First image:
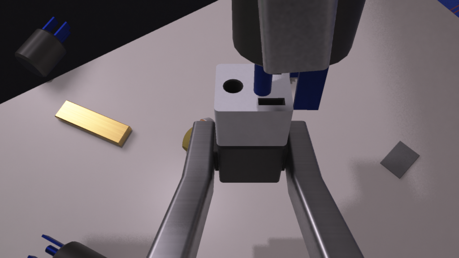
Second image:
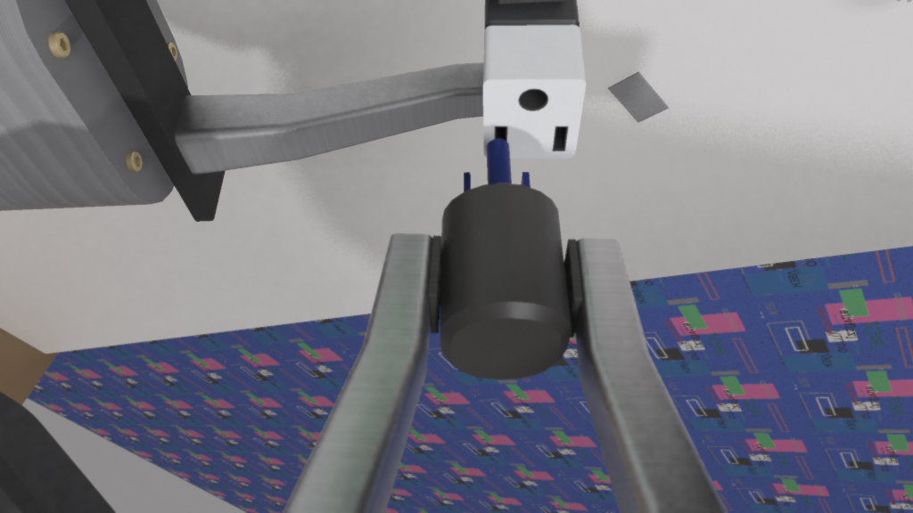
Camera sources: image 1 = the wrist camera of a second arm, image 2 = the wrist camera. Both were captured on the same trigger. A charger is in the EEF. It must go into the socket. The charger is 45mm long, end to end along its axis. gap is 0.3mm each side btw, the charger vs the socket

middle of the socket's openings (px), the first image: (252, 86)
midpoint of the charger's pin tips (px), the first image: (283, 91)
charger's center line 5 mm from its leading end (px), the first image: (285, 77)
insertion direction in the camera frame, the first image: [0.01, 0.62, 0.78]
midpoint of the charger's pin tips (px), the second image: (496, 164)
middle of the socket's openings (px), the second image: (531, 121)
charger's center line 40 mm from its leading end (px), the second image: (504, 328)
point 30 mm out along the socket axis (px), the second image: (536, 238)
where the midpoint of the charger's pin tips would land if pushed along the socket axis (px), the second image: (496, 148)
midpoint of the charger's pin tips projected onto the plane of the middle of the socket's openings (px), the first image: (282, 103)
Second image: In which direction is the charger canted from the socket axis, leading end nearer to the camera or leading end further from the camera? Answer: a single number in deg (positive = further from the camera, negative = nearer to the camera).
1
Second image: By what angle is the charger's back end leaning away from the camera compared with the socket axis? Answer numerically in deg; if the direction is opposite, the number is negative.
-1
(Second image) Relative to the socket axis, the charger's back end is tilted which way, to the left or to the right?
right
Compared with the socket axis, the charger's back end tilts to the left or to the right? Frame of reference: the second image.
right
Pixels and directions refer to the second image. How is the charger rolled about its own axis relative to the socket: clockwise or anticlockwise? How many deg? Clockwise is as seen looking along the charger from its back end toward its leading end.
clockwise, 2°
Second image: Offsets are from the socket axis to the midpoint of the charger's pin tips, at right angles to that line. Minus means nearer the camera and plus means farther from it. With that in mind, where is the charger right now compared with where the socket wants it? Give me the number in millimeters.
+7.7 mm
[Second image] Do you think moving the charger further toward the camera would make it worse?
No
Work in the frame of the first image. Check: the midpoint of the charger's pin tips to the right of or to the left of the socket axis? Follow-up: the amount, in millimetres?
right, 8.9 mm
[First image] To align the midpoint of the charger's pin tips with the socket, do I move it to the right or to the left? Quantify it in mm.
left, 8.9 mm
